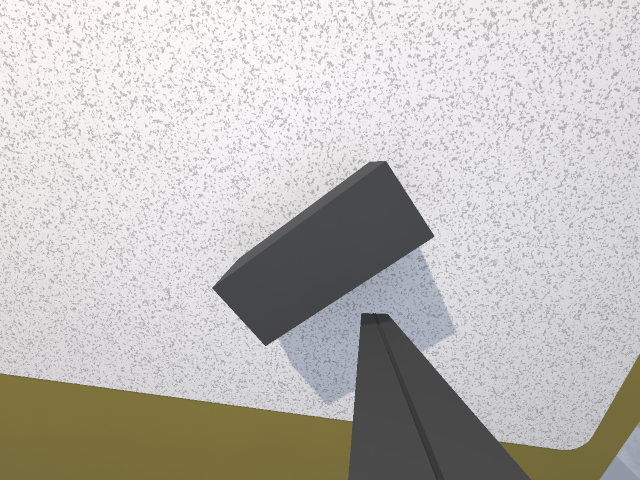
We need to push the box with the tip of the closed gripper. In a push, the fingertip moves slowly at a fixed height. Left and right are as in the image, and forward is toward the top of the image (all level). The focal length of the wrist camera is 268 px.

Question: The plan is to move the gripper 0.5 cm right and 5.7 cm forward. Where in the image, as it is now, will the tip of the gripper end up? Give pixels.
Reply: (392, 205)

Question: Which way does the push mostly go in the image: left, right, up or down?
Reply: up

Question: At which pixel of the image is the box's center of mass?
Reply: (320, 249)

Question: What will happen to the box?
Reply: It slides, and turns counterclockwise by about 25° (seen from above).
